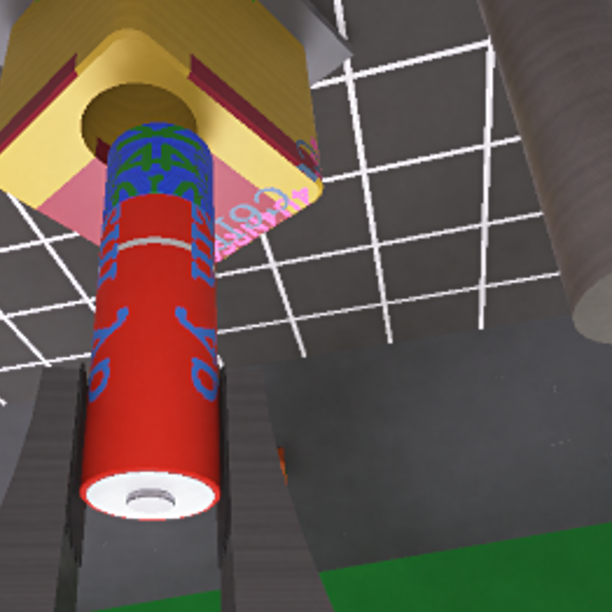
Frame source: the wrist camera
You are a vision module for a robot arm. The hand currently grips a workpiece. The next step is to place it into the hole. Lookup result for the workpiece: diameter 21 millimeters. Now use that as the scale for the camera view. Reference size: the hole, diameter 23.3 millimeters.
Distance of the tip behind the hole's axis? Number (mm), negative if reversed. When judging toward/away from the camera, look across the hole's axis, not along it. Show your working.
Tip at (160, 163), hole at (139, 131)
Gap along the axis ≈ 5.3 mm
Pushed straight in, it lands at (161, 144)
Its miss has a component of 11.2 px away from the viewer
Scale that way ≈ 3.85 px/mm
Offset = 11.2 / 3.85 = 2.9 mm
Answer: 2.9
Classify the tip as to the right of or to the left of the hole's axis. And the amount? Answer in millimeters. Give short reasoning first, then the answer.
Tip at (160, 163), hole at (139, 131)
Gap along the axis ≈ 5.3 mm
Pushed straight in, it lands at (161, 144)
Its miss has a component of 22.4 px to the right
Scale that way ≈ 4.99 px/mm
Offset = 22.4 / 4.99 = 4.5 mm
Answer: 4.5 mm right
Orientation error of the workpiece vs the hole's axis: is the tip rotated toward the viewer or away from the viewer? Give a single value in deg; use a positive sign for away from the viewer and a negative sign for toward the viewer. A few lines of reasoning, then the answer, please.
If it were straight, the workpiece would be seen about 44° from end-on
It's seen about 44° from end-on
Its rear end leans 44 - 44 = 0°
Answer: 0
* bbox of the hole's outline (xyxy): [80, 83, 197, 174]
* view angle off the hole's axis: 41°
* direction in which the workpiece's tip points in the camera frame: [-0.01, -0.85, 0.53]
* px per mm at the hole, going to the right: 5.0
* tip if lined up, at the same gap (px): (138, 150)
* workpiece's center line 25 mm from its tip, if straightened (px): (157, 261)
